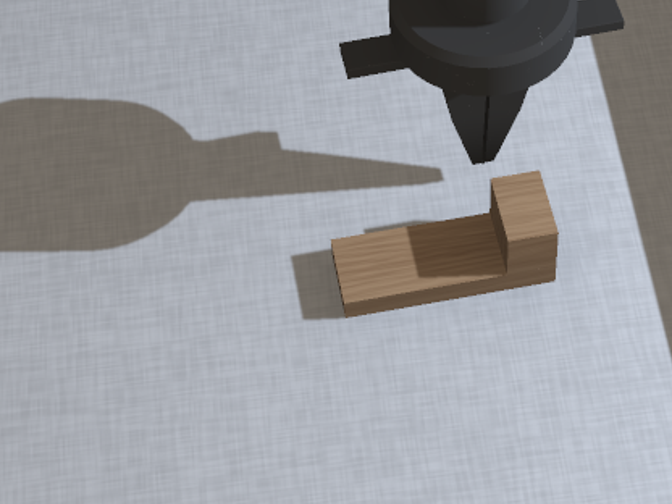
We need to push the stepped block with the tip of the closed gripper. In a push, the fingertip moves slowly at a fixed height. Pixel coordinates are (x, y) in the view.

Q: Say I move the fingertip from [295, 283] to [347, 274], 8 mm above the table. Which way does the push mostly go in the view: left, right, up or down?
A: right

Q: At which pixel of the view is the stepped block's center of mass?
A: [469, 247]

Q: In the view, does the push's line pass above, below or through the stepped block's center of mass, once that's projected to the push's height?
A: Through it

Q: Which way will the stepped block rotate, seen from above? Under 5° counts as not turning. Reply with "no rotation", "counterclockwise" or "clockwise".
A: no rotation
